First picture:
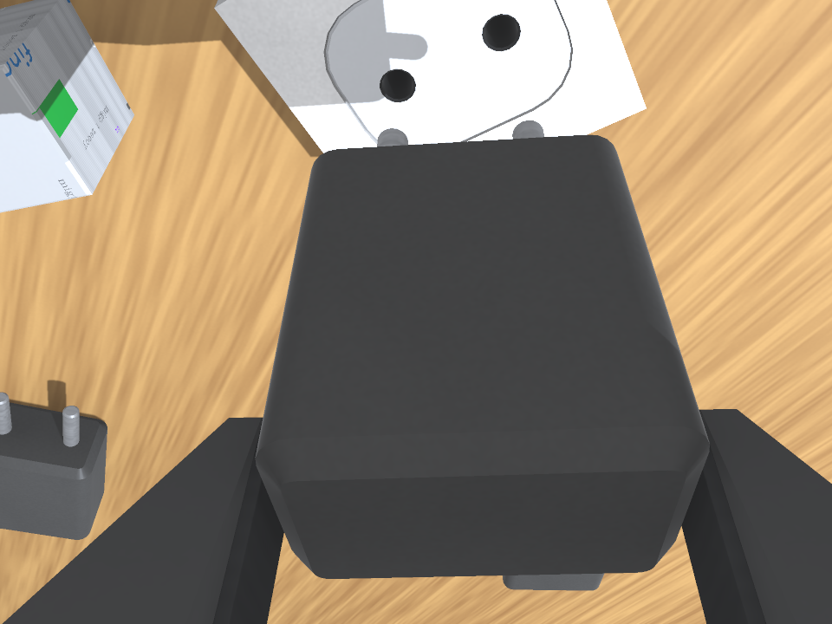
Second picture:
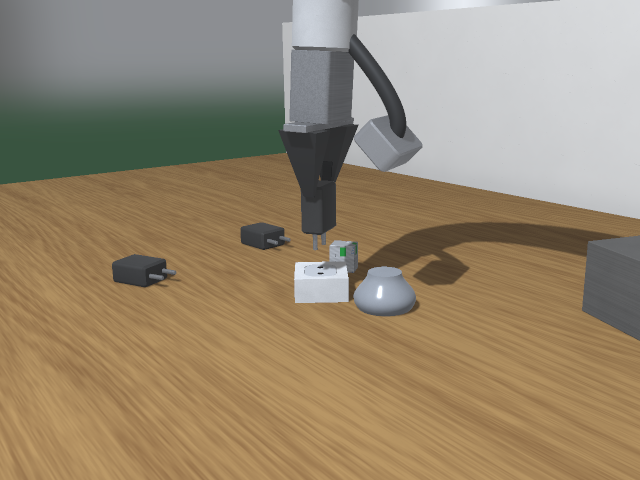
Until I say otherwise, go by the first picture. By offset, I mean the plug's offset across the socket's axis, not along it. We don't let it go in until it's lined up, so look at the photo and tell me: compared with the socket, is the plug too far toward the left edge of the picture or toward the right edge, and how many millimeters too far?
Toward the right edge, 1.2 mm
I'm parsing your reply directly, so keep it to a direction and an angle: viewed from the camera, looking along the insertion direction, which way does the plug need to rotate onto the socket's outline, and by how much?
counterclockwise 25°
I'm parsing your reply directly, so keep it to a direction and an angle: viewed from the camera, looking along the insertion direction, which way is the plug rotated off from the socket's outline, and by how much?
clockwise 25°
